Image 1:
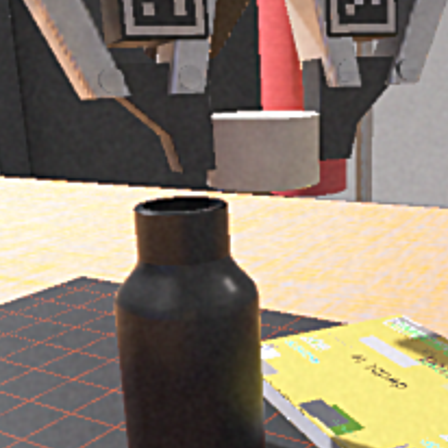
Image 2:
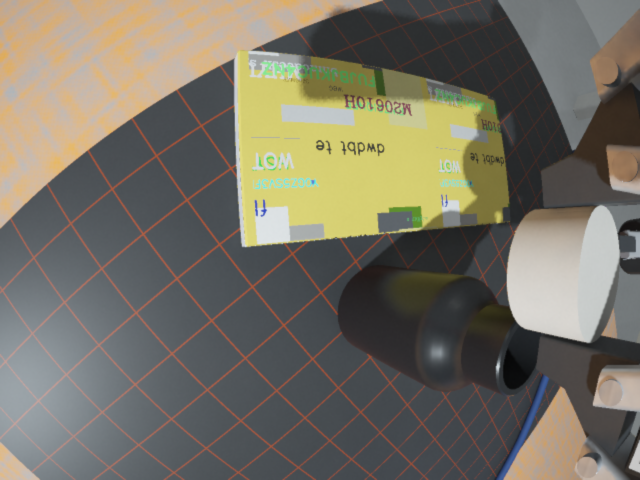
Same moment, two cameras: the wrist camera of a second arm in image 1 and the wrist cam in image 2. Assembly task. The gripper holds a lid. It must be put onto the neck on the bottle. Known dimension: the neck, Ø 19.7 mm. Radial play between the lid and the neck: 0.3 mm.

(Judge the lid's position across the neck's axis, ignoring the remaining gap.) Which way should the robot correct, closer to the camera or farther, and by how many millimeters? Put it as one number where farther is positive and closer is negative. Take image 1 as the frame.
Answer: -6.6 mm

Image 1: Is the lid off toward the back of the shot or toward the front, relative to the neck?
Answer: Toward the back

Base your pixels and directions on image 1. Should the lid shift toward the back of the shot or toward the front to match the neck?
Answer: Toward the front

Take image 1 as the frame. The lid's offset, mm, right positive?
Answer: 17.8 mm
